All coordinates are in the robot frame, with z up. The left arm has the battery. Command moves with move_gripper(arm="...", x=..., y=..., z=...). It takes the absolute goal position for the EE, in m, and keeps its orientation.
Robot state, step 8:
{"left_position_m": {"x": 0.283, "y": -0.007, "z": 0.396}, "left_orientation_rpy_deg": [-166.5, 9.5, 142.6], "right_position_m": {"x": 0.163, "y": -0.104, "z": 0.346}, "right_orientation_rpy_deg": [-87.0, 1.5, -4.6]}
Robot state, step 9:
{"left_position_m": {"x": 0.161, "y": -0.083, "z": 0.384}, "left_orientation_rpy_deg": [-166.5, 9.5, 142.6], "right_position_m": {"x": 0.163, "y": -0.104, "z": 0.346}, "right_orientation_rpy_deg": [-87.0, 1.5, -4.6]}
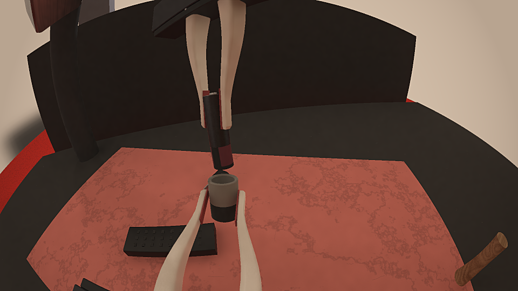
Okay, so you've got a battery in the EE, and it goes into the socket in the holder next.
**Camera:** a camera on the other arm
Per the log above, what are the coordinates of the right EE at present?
{"x": 0.163, "y": -0.104, "z": 0.346}
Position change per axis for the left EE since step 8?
{"x": -0.122, "y": -0.076, "z": -0.012}
